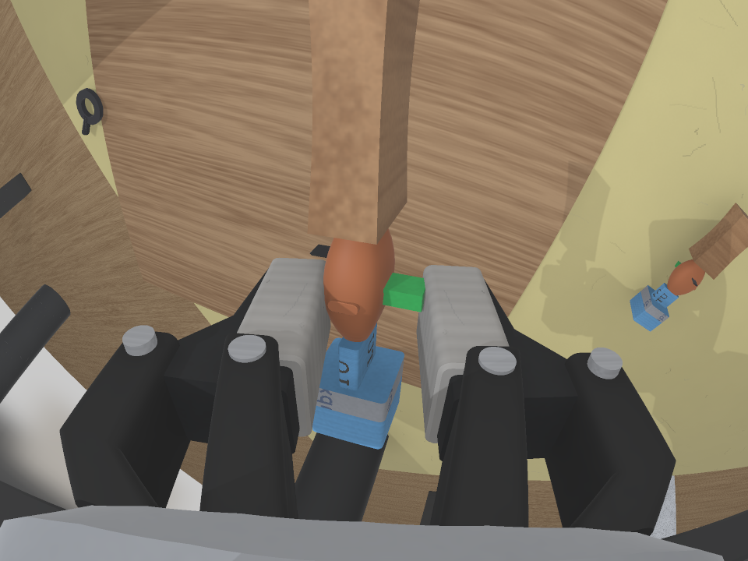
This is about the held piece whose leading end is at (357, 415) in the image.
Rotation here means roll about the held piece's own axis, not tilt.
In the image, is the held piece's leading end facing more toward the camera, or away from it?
Away
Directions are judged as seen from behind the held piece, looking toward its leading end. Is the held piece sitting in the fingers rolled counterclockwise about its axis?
No
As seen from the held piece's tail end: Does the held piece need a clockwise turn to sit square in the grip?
No
